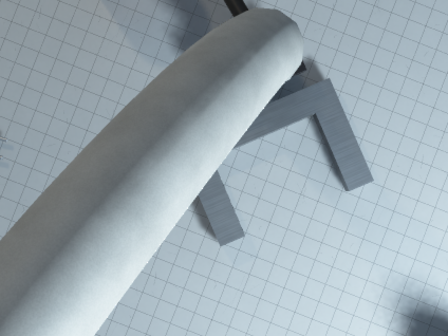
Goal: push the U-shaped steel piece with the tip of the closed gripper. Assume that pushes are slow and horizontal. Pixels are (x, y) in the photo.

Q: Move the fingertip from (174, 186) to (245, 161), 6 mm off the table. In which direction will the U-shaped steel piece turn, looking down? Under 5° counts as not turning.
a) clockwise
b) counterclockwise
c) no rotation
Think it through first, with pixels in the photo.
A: In the photo, it goes mostly right.
The center of mass is at (268, 149).
The push's line passes through the center of mass.
Pushing right, through the center of mass, slides it with almost no turn.
Answer: c
